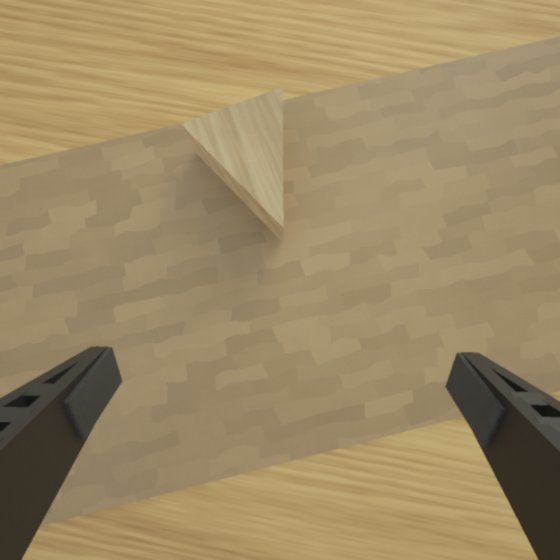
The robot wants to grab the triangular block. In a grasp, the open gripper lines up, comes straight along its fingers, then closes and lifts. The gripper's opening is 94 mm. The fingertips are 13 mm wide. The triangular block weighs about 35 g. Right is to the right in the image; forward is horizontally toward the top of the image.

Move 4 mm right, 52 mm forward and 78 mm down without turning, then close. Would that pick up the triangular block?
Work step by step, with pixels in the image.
Open fingertips: (206, 250) and (373, 252)
Their height above the table: 7 mm
Way in: clear.
Between the pads: nothing. They close 3 mm to the side of it.
Answer: No

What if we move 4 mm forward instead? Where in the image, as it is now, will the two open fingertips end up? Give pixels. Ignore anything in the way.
(119, 349) and (449, 355)

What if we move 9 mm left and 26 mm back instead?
(76, 460) and (422, 467)
